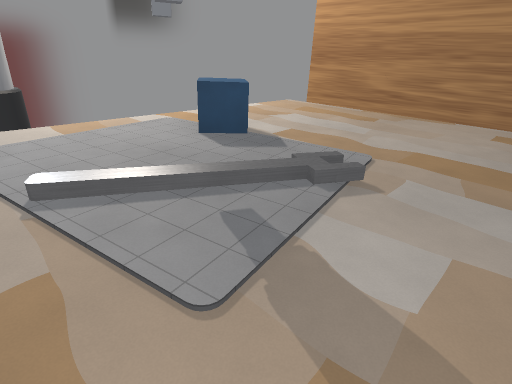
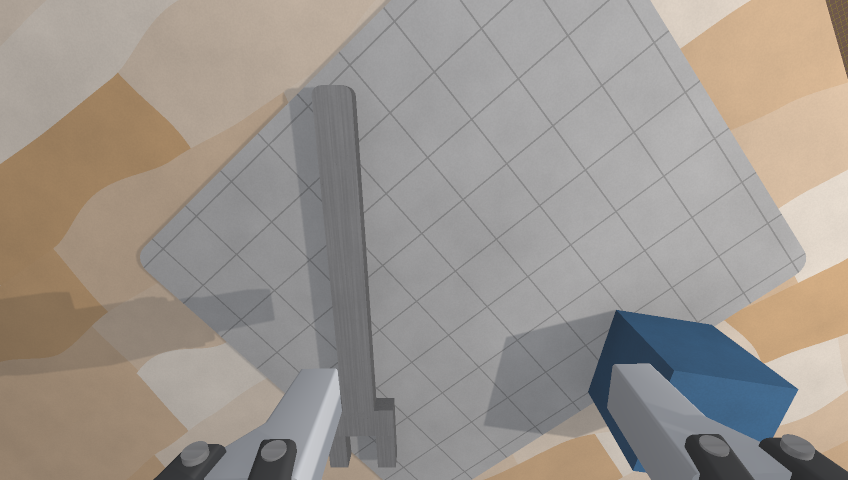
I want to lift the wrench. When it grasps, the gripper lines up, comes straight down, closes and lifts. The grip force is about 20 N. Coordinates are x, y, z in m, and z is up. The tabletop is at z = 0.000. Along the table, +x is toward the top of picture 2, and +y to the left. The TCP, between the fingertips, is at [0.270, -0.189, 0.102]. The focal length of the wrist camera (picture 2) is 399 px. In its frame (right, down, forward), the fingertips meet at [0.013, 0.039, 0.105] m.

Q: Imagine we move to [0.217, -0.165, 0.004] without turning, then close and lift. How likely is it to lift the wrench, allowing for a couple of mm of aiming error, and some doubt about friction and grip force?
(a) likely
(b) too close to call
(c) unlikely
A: b

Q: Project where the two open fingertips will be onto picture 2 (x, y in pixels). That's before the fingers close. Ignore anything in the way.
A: [339, 353] and [470, 351]

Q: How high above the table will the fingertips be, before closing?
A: 0.004 m
